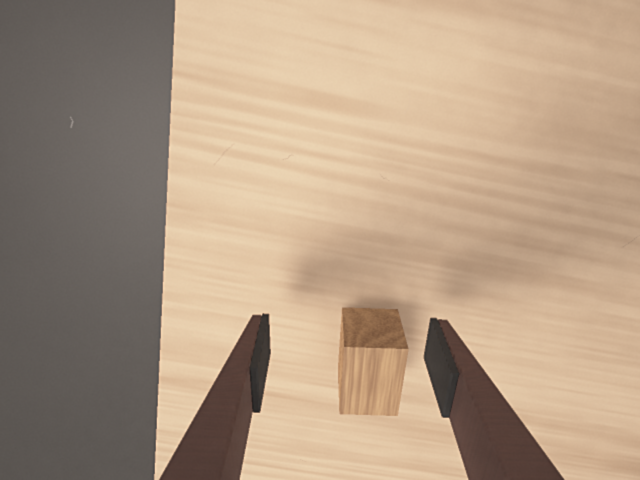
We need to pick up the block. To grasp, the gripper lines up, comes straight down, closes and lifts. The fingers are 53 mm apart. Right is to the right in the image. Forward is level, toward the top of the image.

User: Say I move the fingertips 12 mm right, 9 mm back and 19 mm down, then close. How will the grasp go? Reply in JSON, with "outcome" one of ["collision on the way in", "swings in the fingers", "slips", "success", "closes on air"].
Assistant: {"outcome": "success"}

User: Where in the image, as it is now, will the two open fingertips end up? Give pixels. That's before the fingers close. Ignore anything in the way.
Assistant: [309, 320] and [444, 324]

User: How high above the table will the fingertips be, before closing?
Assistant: 8 mm

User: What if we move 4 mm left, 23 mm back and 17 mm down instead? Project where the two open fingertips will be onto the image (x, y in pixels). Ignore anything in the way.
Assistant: [268, 351] and [399, 355]

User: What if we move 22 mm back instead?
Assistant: [273, 381] and [419, 384]

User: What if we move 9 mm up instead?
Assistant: [266, 352] and [432, 356]

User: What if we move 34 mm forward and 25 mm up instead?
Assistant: [250, 291] and [464, 296]
